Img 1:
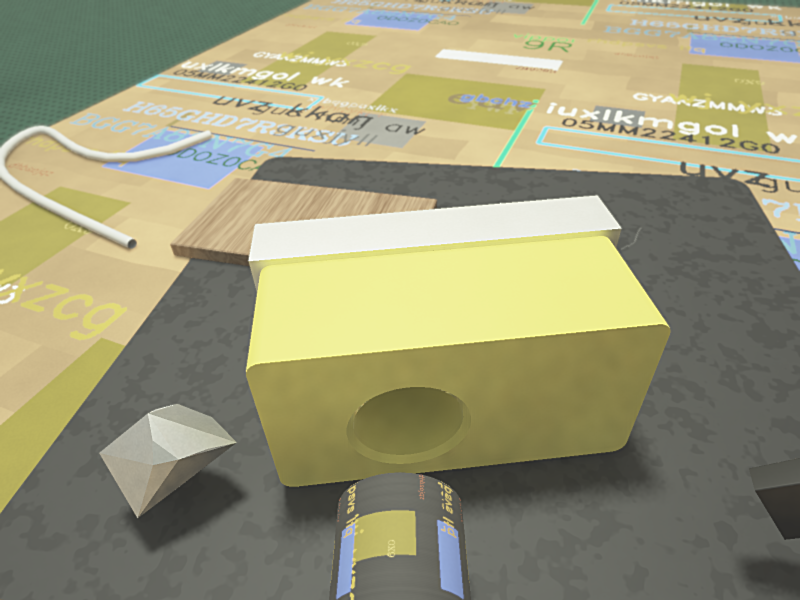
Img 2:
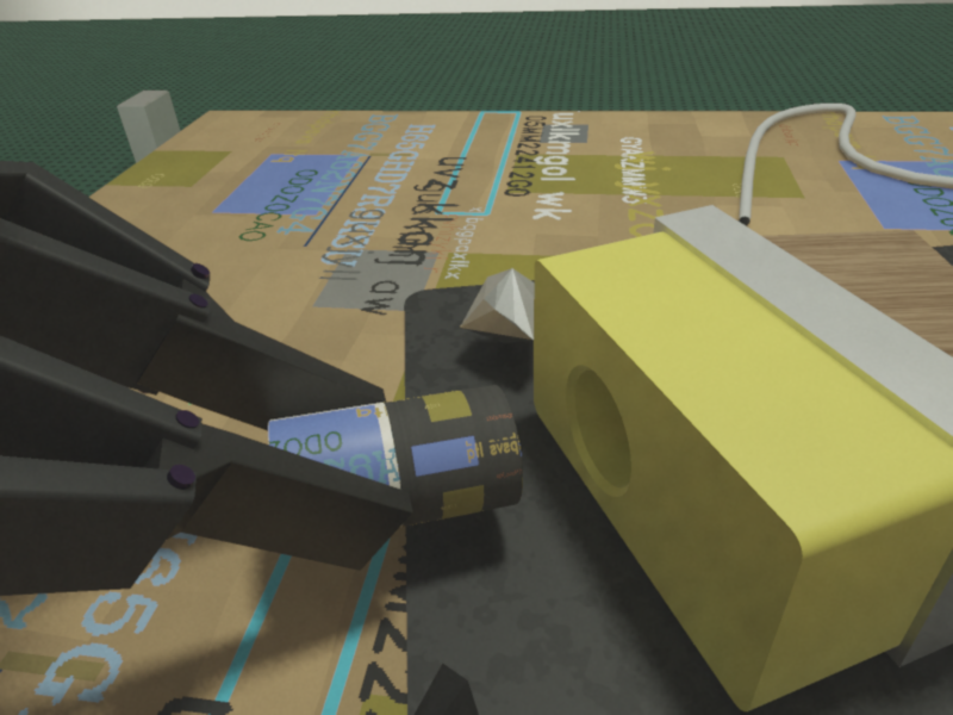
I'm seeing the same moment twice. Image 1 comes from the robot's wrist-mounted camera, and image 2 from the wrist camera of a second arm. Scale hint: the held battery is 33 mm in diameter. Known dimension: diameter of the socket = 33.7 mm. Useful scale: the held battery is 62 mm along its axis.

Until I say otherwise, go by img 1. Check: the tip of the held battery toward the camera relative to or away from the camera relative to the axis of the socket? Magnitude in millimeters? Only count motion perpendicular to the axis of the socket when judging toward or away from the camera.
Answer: Away, 0.3 mm

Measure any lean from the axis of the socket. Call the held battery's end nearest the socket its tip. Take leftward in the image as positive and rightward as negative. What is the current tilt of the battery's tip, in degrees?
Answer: -5.7°

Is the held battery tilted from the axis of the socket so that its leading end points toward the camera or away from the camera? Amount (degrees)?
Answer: Away, 3.2°

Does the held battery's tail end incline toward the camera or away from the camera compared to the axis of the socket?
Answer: Toward

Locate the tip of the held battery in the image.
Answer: [399, 508]

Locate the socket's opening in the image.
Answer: [409, 428]

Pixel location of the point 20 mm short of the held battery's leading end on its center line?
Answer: [399, 584]

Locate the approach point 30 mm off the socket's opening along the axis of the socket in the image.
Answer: [422, 523]

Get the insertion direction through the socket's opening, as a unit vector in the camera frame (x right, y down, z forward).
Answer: [-0.10, -0.65, 0.75]

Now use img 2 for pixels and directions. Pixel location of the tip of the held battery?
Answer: [505, 444]

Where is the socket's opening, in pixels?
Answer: [596, 430]

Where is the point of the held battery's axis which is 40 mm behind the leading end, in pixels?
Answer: [359, 469]

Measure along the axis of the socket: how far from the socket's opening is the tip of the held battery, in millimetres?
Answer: 24.9 mm

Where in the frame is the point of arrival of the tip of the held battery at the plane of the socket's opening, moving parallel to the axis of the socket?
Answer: [586, 420]

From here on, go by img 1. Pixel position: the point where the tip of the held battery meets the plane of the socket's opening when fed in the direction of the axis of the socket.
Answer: [391, 430]
